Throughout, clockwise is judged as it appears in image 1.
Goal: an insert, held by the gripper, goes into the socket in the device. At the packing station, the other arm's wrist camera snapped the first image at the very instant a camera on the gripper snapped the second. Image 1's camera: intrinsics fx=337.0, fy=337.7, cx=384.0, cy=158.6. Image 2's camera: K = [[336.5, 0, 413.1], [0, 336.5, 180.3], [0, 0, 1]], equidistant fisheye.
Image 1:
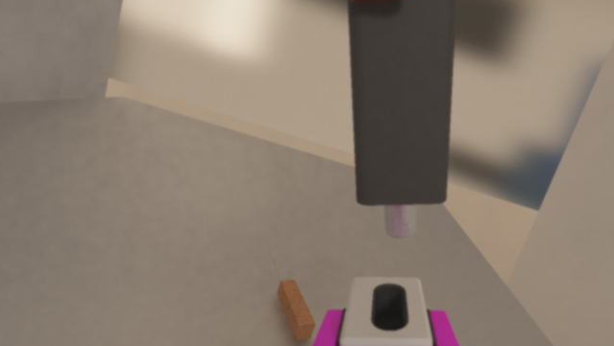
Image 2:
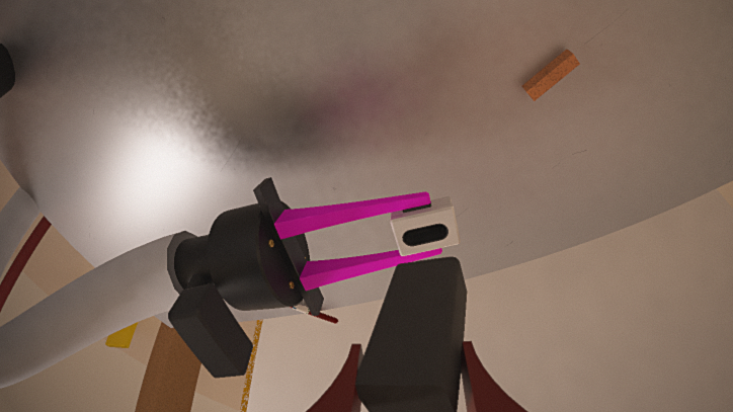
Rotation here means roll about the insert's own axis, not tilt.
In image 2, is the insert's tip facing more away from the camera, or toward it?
Away
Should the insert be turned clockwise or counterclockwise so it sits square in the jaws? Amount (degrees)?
Clockwise, 15.0 deg
